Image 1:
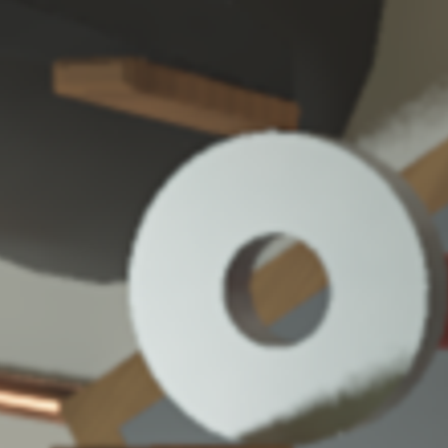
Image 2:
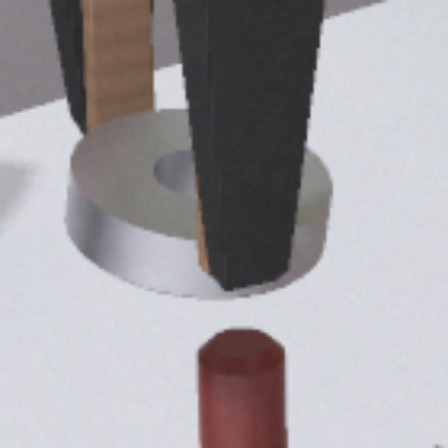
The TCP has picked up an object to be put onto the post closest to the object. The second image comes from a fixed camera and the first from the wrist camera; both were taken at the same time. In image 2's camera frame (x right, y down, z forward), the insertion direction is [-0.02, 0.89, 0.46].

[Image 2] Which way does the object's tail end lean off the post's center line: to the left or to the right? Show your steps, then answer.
Leading end at (194, 232)
10 mm back along its center line: (209, 114)
If it were straight, that would be at (191, 110)
The difference has a component of 18.3 px to the right
At about 13.88 px/mm, that's 18.3 / 13.88 = 1.3 mm
Its tail end leans asin(1.3 / 10) = 7° that way, so its leading end points to the left
Final answer: right

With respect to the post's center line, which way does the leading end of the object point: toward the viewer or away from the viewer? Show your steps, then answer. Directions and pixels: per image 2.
If it were straight, the object would be seen about 62° from end-on
It's seen about 59° from end-on
Its tail end leans 62 - 59 = 3° toward the viewer, so its leading end points away from the viewer
Final answer: away

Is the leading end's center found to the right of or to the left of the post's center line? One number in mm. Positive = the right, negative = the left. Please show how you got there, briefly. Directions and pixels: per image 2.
Leading end at (194, 232), post at (240, 342)
Gap along the axis ≈ 10.0 mm
Pushed straight on, it lands at (198, 350)
Its miss has a component of 42.3 px to the left
Scale that way ≈ 13.48 px/mm
Offset = 42.3 / 13.48 = 3.1 mm
Final answer: -3.1

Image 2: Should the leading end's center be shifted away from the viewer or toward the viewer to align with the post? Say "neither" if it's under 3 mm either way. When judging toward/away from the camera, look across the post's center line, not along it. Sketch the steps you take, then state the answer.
Image 2: leading end at (194, 232), post at (240, 342)
Image 1: leading end at (304, 287), post at (415, 298)
Let g be the gap along the axis, d the offset away from image 2's camera, and s the offset to the right in image 2
s ≈ -3.1 mm
In image 2 it looks 8.2 mm out along the axis: 0.87 g + 0.49 d = 8.2
In image 1 it looks 0.2 mm across the axis (down is positive): -0.97 d + 0.26 s = 0.2
Solving: g = 10.0 mm, d = -1.0 mm
Final answer: neither
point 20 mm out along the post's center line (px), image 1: (280, 280)
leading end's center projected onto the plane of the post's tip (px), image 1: (370, 295)

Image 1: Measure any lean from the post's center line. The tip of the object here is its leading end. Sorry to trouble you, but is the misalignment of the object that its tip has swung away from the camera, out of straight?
Yes

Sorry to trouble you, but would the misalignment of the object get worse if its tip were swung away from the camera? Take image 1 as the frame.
Yes

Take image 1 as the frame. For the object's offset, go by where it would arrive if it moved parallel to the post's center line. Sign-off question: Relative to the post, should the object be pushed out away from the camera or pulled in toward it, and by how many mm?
In toward the camera, 3.3 mm

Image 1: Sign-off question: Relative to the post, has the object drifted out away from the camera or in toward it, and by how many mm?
Out away from the camera, 3.3 mm
